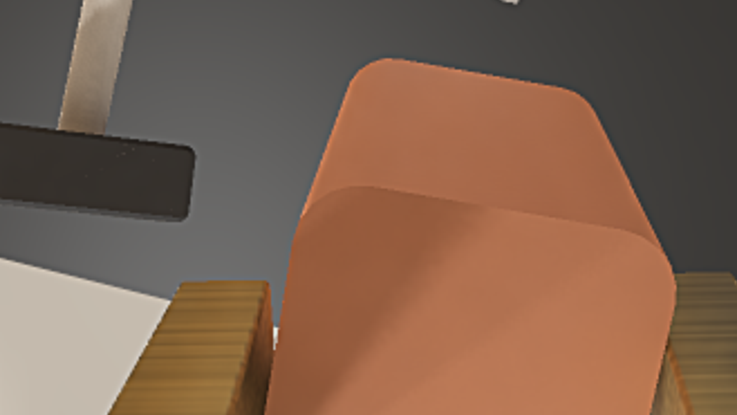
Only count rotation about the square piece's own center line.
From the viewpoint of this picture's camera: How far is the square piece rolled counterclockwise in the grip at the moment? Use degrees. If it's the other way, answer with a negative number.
-11
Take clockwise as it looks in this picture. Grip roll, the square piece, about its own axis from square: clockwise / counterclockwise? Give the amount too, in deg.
clockwise, 11°
